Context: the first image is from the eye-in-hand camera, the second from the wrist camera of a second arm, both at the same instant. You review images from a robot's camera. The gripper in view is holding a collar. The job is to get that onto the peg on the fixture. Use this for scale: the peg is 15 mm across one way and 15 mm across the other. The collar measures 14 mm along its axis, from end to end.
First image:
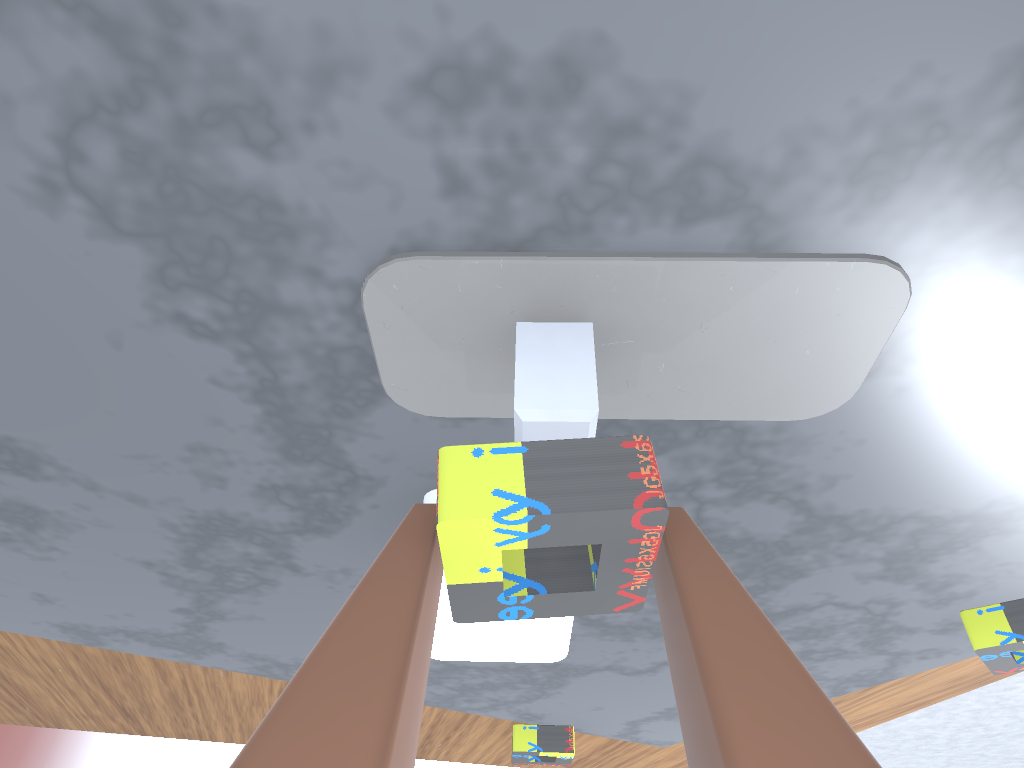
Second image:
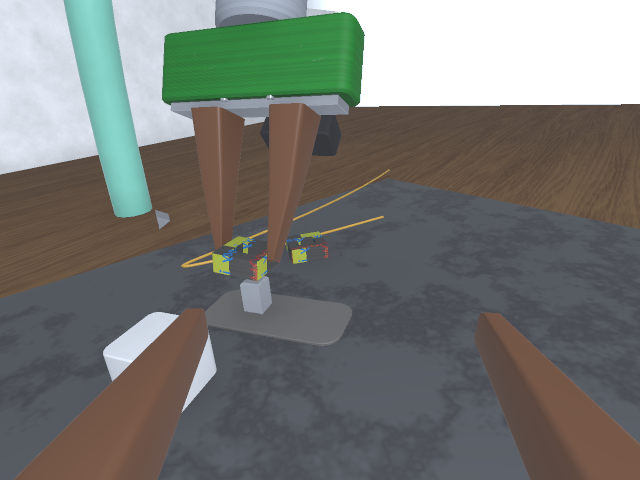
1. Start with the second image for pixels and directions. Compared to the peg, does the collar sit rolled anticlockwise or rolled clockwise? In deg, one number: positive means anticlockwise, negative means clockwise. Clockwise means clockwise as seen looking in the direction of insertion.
0

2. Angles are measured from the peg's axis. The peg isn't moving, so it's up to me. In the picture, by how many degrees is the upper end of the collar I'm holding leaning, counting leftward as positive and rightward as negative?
-6°

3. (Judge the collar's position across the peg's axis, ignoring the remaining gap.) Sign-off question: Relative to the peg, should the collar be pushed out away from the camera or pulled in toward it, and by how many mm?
Out away from the camera, 0.8 mm

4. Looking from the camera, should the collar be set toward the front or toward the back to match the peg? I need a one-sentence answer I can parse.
It should be set toward the back.

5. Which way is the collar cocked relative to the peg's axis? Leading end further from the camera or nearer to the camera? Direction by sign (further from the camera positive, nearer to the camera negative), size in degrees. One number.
0

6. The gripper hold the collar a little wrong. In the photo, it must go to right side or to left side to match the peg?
Right side

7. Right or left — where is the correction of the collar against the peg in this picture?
Right
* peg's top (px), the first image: x=555, y=441
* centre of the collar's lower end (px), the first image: x=542, y=500
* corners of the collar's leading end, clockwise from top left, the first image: x=436, y=445, x=651, y=432, x=628, y=544, x=453, y=555
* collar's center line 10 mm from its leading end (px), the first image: x=548, y=550
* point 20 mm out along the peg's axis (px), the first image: x=556, y=540
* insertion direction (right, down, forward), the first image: [0.02, -0.77, 0.64]
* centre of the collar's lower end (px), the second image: x=247, y=266
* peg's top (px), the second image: x=254, y=279
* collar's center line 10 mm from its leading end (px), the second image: x=247, y=253
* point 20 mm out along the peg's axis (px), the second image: x=250, y=253
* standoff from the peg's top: 10.9 mm
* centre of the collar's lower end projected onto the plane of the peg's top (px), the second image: x=249, y=280
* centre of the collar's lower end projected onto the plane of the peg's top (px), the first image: x=542, y=448

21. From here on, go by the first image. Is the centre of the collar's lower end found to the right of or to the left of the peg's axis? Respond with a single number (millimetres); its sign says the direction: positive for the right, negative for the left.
-2.3

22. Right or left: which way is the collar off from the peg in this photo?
It's off to the left.
